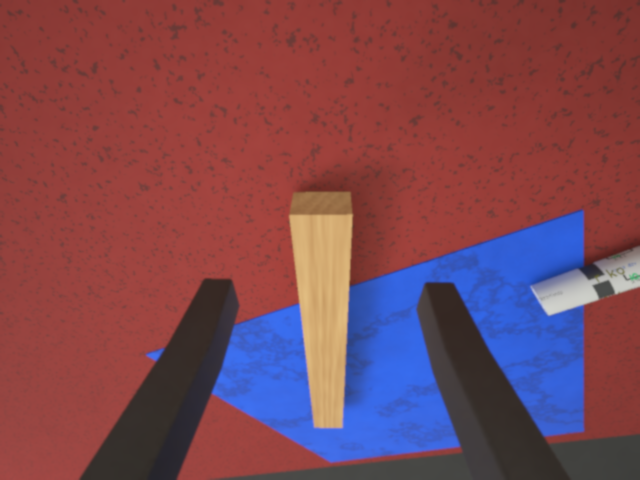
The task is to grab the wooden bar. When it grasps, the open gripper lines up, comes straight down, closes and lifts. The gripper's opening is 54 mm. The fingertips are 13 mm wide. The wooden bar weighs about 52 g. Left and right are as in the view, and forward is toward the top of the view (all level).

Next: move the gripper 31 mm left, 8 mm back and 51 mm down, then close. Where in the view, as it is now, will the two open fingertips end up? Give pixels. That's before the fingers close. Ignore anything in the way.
[198, 214] and [319, 215]

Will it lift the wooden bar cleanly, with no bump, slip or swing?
No

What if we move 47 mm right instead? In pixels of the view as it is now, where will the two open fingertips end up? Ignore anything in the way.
[396, 297] and [584, 300]

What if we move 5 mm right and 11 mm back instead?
[258, 316] and [428, 320]

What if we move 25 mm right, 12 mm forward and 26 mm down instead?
[323, 212] and [486, 214]

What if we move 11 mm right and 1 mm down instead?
[273, 291] and [456, 295]

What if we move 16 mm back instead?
[244, 324] and [409, 328]
